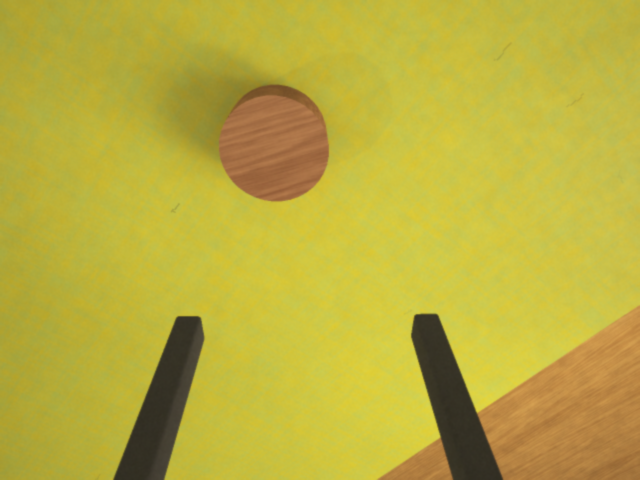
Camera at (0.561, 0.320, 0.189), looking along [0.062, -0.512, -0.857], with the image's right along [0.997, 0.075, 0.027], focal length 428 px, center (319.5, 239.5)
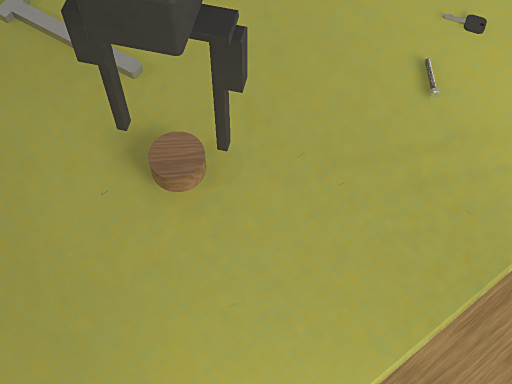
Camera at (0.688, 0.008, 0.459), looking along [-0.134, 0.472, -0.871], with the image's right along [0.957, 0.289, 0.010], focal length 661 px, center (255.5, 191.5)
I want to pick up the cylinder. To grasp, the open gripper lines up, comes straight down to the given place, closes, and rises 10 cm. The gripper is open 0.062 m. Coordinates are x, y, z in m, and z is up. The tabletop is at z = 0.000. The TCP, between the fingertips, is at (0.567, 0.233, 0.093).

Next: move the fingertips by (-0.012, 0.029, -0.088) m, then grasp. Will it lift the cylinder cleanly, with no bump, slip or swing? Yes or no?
Yes

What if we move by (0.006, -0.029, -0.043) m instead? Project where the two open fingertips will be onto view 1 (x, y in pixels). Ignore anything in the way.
(243, 309) and (392, 308)

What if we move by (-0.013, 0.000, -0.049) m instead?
(196, 240) and (354, 239)

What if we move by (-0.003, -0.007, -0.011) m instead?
(201, 318) and (391, 316)
